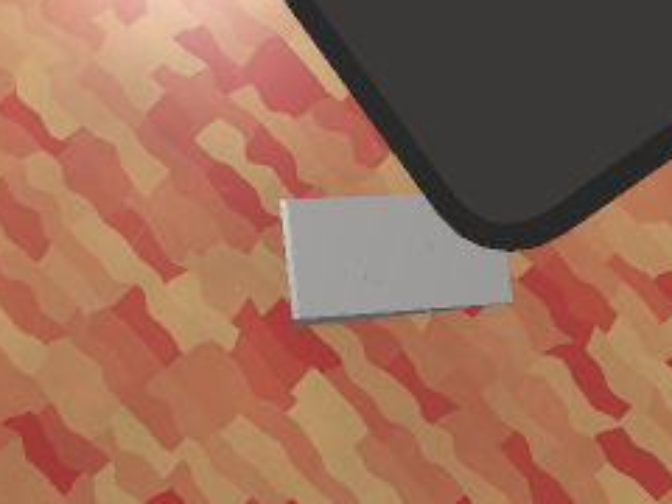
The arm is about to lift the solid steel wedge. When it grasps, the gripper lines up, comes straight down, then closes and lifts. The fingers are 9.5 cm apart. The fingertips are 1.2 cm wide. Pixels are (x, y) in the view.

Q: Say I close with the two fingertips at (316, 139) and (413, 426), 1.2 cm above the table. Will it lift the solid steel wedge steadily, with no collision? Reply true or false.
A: true
